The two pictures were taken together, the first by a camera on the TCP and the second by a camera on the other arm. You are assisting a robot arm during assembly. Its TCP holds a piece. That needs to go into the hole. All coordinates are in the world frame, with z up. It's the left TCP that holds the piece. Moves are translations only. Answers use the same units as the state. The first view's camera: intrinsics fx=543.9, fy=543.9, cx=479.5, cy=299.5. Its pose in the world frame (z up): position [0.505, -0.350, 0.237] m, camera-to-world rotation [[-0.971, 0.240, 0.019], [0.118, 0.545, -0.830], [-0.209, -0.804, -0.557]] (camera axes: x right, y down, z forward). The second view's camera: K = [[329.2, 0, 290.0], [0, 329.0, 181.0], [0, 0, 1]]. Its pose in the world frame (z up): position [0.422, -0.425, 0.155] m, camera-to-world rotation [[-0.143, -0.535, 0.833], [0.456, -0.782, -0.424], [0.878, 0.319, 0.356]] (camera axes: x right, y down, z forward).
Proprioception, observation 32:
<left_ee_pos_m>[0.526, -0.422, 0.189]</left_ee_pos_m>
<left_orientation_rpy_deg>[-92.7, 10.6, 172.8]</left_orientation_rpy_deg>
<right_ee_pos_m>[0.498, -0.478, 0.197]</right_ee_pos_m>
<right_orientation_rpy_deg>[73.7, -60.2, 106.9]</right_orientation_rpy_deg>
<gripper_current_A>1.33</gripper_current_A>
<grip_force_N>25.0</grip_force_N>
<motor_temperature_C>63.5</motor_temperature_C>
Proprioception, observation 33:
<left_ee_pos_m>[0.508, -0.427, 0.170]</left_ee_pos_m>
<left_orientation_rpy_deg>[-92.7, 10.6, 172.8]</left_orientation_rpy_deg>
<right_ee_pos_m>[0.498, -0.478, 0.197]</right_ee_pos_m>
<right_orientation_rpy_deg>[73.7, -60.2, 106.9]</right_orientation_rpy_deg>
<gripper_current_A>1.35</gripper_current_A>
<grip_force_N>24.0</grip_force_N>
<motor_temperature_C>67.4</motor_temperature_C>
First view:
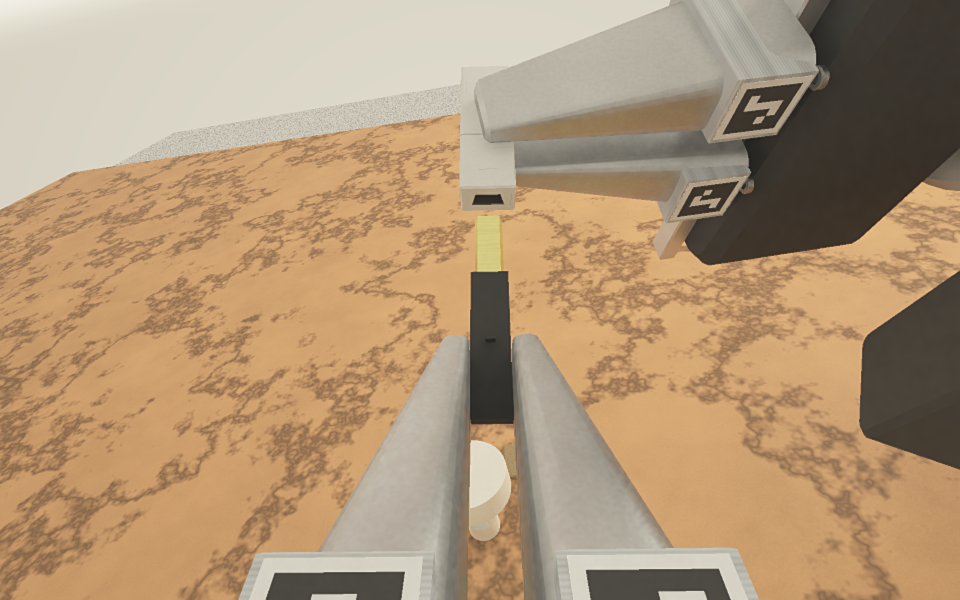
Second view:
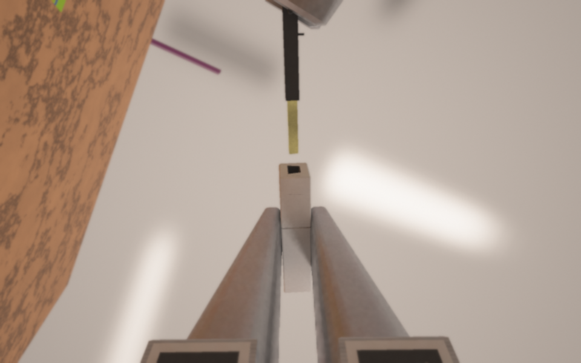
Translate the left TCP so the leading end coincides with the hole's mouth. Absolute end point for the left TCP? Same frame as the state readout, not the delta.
[0.507, -0.432, 0.172]

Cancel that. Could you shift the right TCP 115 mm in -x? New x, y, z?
[0.383, -0.478, 0.197]
